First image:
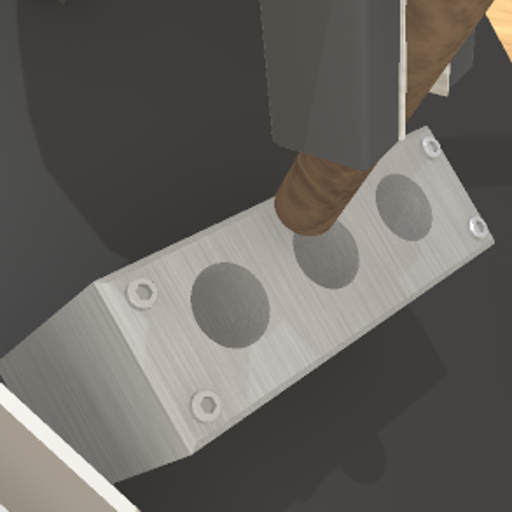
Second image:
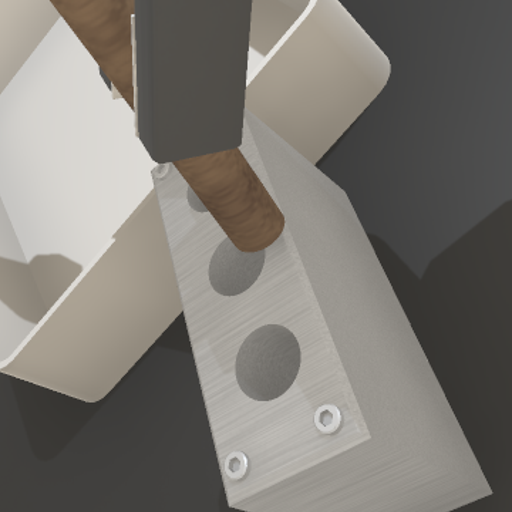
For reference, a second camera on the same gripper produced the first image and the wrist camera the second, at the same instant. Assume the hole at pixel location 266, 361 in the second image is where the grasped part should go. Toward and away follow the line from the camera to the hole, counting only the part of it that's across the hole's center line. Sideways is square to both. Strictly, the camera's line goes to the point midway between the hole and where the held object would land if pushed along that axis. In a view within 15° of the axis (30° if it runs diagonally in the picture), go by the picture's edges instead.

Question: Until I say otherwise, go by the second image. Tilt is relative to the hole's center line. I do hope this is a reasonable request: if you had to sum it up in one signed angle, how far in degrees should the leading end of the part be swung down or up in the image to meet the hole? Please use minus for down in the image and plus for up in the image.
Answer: +16°
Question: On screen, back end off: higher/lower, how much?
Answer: Higher, 16°
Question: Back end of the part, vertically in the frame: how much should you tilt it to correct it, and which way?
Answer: 16°, down
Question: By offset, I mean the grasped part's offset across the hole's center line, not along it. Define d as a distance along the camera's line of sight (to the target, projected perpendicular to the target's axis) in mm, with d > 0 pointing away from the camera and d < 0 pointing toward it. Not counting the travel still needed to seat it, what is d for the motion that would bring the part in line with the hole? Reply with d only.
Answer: -17.8
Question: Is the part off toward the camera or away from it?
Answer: away
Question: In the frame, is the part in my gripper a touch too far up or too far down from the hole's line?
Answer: up
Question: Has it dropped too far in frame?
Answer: No
